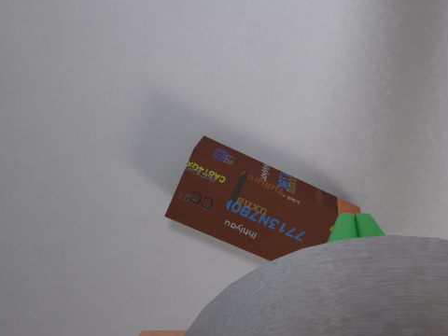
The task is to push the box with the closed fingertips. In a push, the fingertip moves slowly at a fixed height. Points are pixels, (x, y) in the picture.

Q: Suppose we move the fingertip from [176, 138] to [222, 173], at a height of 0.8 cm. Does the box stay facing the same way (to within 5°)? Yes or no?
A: Yes

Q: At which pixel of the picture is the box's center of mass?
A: [265, 211]
